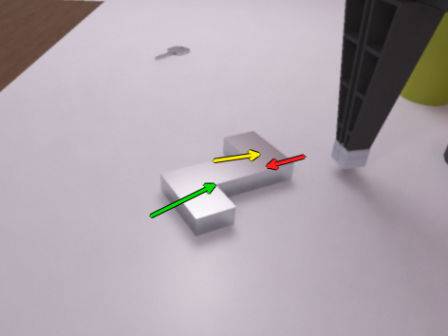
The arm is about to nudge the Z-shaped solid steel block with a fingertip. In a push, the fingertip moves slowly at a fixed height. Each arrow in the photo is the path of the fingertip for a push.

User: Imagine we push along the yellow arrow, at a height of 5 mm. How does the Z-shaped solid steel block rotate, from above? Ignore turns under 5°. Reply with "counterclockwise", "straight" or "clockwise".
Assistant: clockwise

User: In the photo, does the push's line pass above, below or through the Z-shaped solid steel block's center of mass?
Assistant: Above it

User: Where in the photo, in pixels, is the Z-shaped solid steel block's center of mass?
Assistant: (228, 176)

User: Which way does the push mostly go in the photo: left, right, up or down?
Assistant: right

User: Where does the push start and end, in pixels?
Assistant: From (214, 160) to (257, 154)
